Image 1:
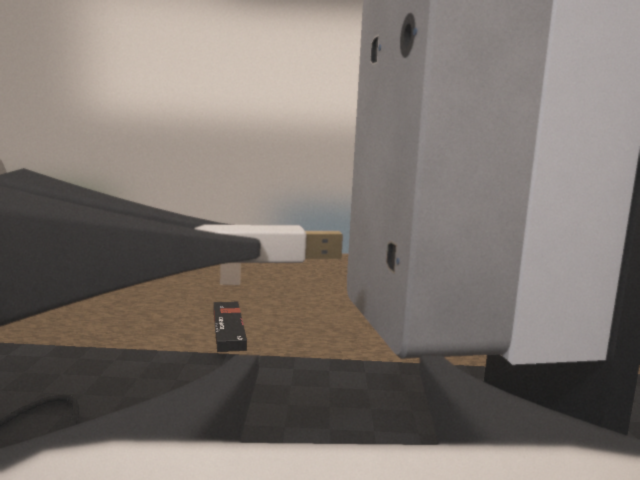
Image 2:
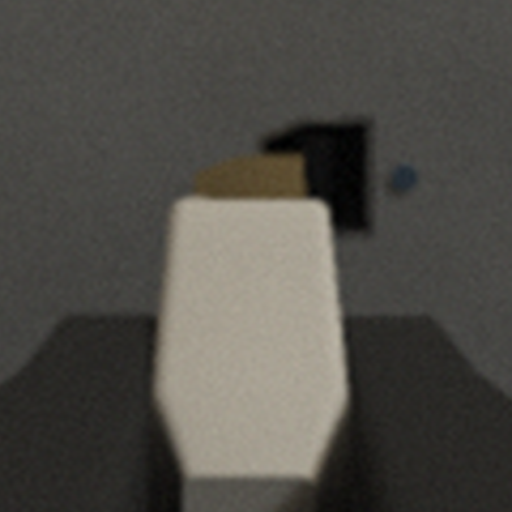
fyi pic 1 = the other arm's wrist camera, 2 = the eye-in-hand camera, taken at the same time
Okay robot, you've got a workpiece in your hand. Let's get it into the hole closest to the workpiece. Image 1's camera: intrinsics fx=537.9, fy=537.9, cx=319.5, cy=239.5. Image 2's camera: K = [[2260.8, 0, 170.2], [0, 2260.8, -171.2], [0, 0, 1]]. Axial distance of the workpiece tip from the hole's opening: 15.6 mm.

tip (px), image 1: (339, 244)
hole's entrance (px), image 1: (391, 255)
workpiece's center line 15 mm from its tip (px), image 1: (293, 243)
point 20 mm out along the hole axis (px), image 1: (329, 256)
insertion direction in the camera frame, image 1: [0.98, 0.00, 0.21]
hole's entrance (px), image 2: (316, 177)
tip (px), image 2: (248, 210)
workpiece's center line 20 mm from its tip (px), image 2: (248, 319)
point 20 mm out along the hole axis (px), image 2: (325, 270)
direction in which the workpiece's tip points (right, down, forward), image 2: [0.03, -0.16, 0.99]
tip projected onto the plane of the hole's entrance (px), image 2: (248, 143)
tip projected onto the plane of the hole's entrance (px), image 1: (386, 244)
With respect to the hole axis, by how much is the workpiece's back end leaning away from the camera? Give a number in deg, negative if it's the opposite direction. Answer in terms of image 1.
0
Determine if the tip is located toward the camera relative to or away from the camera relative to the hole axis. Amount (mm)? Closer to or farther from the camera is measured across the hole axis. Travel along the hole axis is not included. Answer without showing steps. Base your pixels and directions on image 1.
4 mm away
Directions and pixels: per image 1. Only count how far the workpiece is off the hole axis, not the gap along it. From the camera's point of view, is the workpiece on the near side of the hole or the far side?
The far side.
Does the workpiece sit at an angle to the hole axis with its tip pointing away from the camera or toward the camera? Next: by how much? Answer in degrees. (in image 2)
0°
